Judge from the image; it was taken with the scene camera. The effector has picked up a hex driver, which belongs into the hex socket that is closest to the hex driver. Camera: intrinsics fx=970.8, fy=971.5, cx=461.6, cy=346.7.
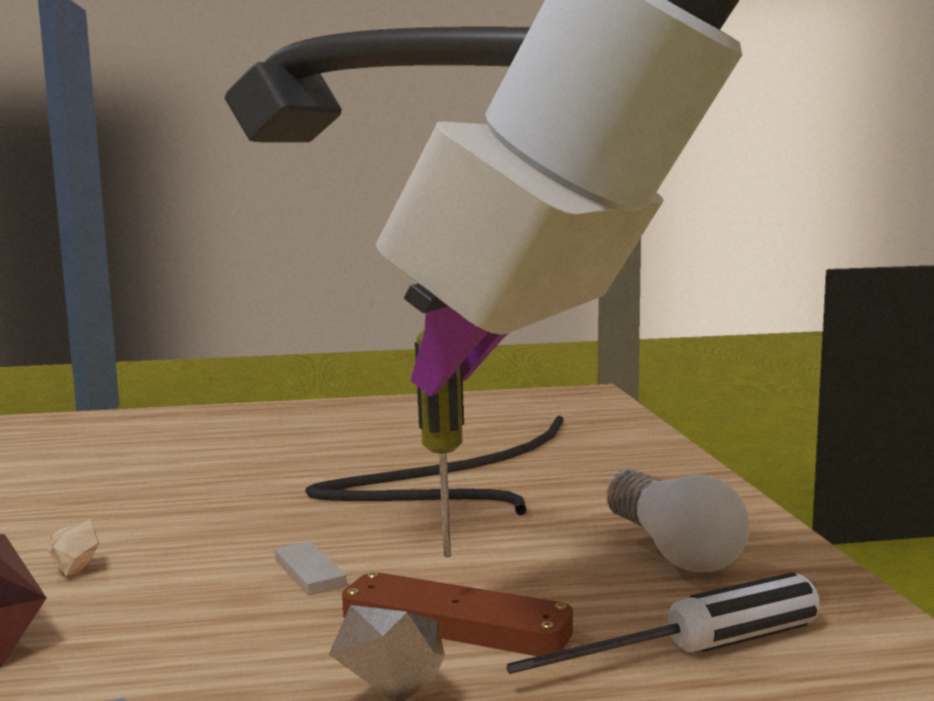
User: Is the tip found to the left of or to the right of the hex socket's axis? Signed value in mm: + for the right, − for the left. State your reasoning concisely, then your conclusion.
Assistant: Tip at (447, 556), hex socket at (455, 601)
Gap along the axis ≈ 19.8 mm
Pushed straight in, it lands at (448, 600)
Its miss has a component of 6.9 px to the left
Scale that way ≈ 2.36 px/mm
Offset = 6.9 / 2.36 = 2.9 mm
=> -2.9

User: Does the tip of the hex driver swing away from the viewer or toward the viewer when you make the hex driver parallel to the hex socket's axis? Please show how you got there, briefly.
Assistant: If it were straight, the hex driver would be seen about 67° from end-on
It's seen about 65° from end-on
Its top leans 67 - 65 = 2° toward the viewer, so its tip points away from the viewer
=> Toward

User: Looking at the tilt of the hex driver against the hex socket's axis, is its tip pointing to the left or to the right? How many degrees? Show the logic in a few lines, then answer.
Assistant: Tip at (447, 556)
50 mm back along its center line: (442, 443)
If it were straight, that would be at (445, 441)
The difference has a component of 2.6 px to the left
At about 2.44 px/mm, that's 2.6 / 2.44 = 1.1 mm
Its top leans asin(1.1 / 50) = 1° that way, so its tip points to the right
=> Right, 1°

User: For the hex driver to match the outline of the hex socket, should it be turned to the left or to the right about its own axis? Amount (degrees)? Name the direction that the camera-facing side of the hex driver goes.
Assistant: Unclear from this view: somewhere between 27° left and 35° right. A closer look or another angle would help.

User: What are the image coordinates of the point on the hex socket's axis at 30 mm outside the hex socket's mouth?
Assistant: (454, 534)
